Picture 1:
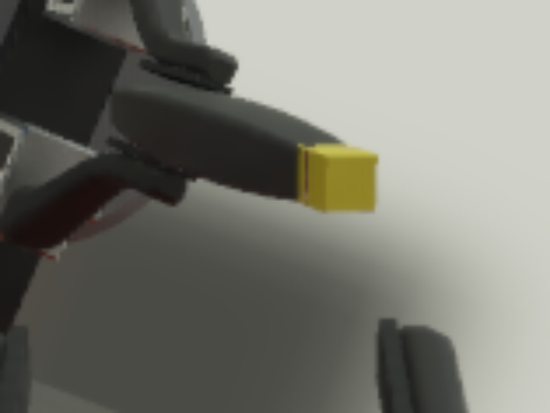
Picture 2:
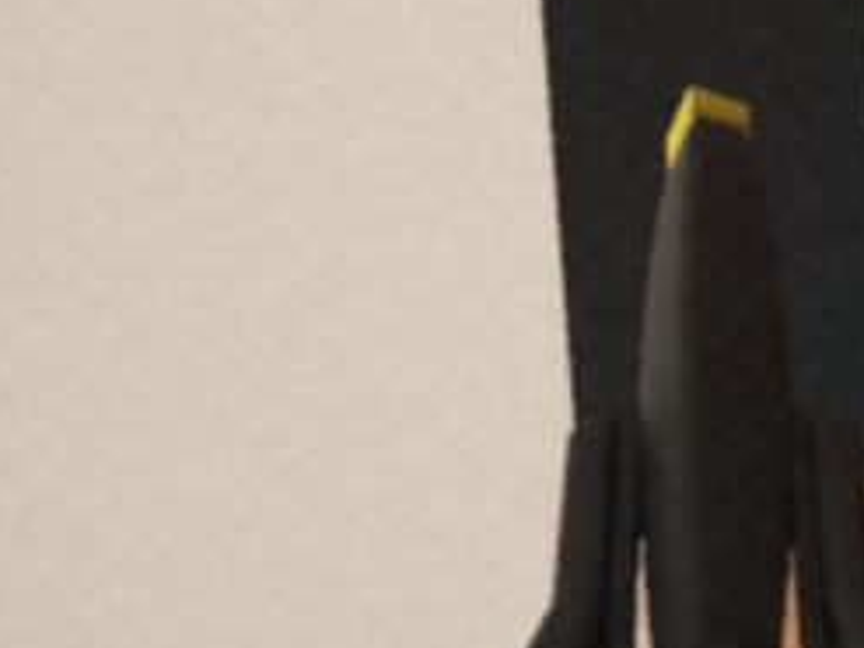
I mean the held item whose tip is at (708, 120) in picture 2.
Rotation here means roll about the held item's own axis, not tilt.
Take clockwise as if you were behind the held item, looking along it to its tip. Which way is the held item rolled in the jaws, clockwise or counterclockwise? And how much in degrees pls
clockwise, 22°
